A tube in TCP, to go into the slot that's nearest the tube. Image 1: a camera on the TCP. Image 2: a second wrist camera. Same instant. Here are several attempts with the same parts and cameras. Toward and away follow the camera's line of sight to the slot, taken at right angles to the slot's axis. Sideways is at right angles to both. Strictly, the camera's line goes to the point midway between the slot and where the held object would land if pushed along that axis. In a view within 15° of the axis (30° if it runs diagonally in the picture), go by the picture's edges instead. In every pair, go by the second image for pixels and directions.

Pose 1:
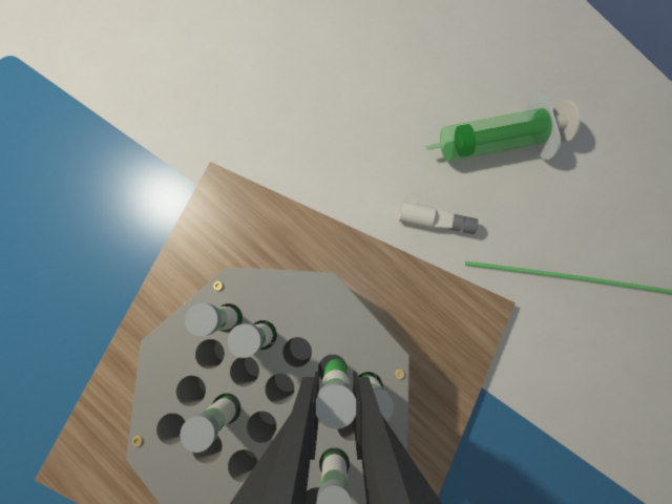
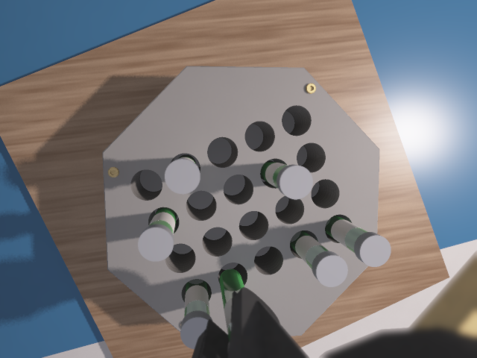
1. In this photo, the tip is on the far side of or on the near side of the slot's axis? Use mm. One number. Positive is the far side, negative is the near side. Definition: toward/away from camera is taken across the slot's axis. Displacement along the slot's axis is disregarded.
0.6
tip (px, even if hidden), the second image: (230, 279)
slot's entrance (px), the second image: (232, 276)
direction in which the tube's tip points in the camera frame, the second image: [-0.11, -0.09, 0.99]
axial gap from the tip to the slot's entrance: 0.2 mm

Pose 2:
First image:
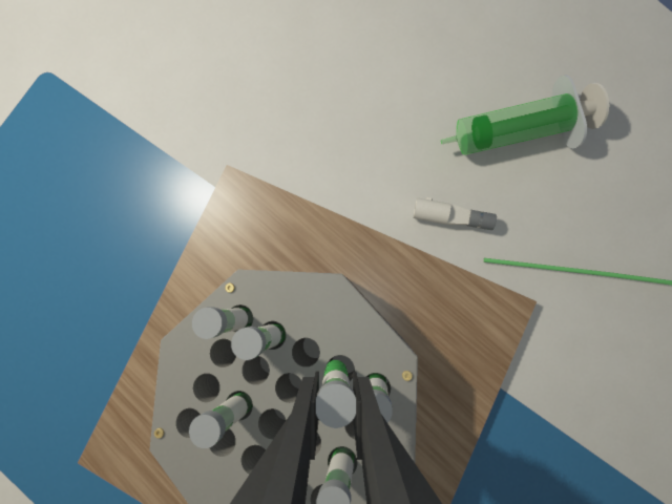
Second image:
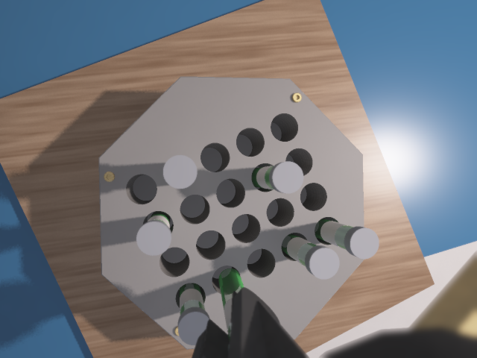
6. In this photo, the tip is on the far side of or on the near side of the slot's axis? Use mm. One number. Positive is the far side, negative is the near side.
-0.9
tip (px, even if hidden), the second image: (229, 278)
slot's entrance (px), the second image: (226, 280)
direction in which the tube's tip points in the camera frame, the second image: [-0.12, -0.10, 0.99]
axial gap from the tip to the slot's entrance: 2.9 mm
